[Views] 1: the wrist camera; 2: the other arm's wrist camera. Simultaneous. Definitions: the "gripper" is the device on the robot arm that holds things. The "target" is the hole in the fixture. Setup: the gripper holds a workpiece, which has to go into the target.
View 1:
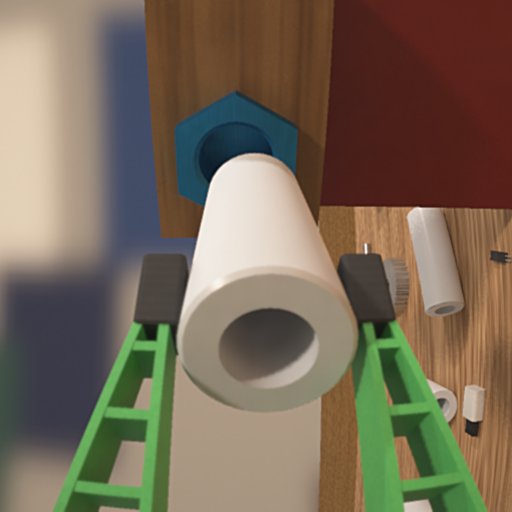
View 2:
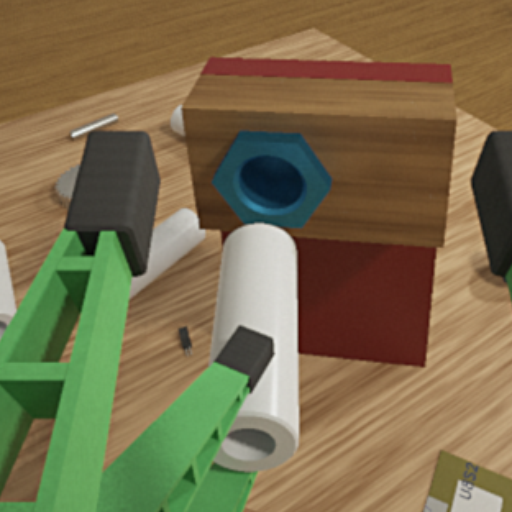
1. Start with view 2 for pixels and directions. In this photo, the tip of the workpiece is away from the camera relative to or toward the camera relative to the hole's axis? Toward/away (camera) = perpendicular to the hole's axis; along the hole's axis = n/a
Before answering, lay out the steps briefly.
View 2: tip at (259, 252), hole at (269, 186)
View 1: tip at (254, 198), hole at (236, 162)
Let g be the gap along the axis, d the offset away from view 2's camera, and s the offset to the right in view 2
s ≈ 3.6 mm
In view 2 it looks 26.9 mm out along the axis: 0.63 g + 0.77 d - 0.01 s = 26.9
In view 1 it looks 6.1 mm across the axis (right is positive): 0.97 d + 0.26 s = 6.1
Solving: g = 36.2 mm, d = 5.3 mm
Answer: away
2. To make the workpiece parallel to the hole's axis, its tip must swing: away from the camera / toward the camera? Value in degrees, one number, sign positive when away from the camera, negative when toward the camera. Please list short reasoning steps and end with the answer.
Tip at (259, 252)
50 mm back along its center line: (253, 355)
If it were straight, that would be at (230, 354)
The difference has a component of 4.2 px toward the camera
At about 1.87 px/mm, that's 4.2 / 1.87 = 2.2 mm
Its back end leans asin(2.2 / 50) = 3° that way, so its tip points away from the camera
Answer: -3
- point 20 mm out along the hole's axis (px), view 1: (235, 183)
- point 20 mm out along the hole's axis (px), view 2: (261, 214)
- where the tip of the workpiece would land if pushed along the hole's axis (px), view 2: (274, 197)
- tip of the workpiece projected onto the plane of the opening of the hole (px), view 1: (251, 157)
